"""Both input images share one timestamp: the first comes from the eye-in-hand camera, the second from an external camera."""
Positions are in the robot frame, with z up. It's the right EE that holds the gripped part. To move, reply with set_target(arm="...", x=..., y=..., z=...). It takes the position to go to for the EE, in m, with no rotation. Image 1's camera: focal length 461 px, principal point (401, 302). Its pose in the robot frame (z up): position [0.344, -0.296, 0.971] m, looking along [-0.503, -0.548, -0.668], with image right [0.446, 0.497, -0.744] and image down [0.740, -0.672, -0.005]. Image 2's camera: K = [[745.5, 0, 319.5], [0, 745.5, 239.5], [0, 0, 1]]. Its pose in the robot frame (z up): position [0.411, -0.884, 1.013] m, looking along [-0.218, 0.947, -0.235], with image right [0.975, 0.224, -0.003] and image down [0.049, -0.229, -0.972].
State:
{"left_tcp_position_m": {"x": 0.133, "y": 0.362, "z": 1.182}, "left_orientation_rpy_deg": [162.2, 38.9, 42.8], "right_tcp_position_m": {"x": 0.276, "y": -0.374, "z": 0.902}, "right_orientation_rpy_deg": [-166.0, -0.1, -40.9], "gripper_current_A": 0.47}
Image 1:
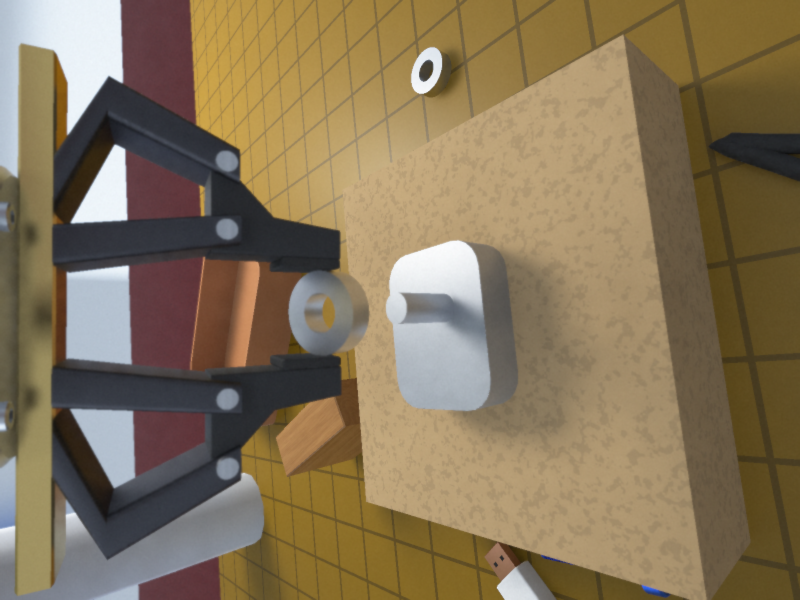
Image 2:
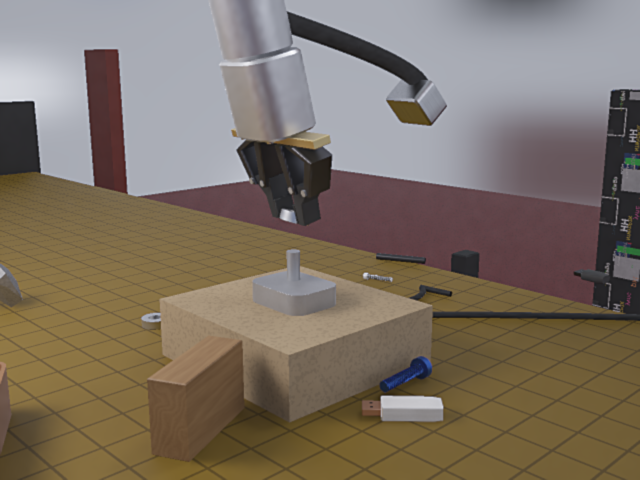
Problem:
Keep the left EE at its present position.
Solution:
set_target(arm="left", x=0.133, y=0.362, z=1.182)
